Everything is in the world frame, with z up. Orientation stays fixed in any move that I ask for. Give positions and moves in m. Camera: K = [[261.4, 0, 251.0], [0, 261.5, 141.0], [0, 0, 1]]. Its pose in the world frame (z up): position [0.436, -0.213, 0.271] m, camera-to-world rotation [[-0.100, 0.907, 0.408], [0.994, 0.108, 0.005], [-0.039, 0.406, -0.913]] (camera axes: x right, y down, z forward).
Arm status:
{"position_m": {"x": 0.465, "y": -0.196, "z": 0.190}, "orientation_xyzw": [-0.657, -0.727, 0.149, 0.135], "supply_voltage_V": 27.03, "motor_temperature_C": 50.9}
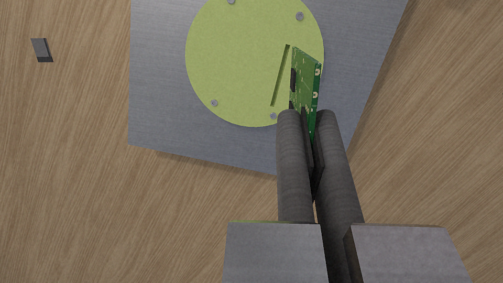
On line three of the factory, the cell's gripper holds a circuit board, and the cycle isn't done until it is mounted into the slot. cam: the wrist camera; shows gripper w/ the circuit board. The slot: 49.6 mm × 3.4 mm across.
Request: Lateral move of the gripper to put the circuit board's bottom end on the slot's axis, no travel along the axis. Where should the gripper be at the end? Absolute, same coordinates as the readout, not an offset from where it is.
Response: {"x": 0.470, "y": -0.195, "z": 0.190}

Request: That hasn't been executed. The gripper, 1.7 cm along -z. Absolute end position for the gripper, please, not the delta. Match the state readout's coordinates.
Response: {"x": 0.465, "y": -0.196, "z": 0.173}
